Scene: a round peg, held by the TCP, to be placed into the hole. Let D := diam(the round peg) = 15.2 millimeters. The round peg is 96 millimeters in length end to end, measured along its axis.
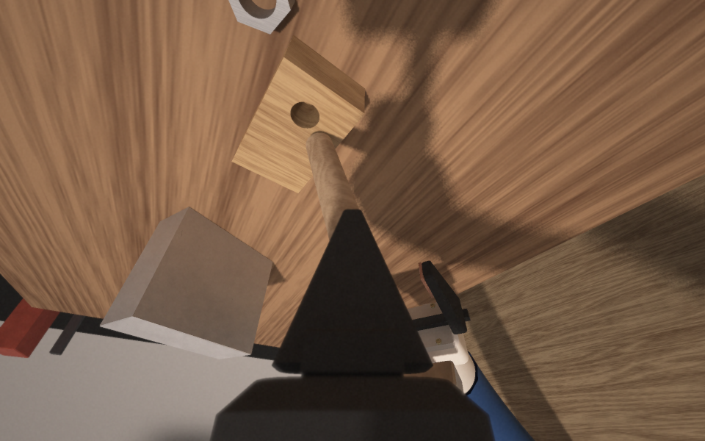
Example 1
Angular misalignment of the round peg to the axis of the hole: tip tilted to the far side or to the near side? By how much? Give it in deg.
Far side, 12°
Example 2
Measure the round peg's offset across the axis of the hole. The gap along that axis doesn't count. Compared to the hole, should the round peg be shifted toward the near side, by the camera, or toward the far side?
Toward the near side, 13.2 mm.
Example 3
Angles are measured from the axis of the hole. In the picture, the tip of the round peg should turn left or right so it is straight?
right
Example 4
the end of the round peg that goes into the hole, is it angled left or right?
left
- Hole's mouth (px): (305, 115)
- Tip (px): (319, 145)
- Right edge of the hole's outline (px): (319, 119)
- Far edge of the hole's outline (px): (302, 127)
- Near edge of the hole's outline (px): (307, 102)
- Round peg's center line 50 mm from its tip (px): (336, 199)
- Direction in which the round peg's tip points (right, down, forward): [-0.24, -0.67, 0.71]
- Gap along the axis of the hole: 4.3 mm
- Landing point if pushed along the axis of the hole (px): (320, 140)
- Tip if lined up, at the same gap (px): (303, 120)
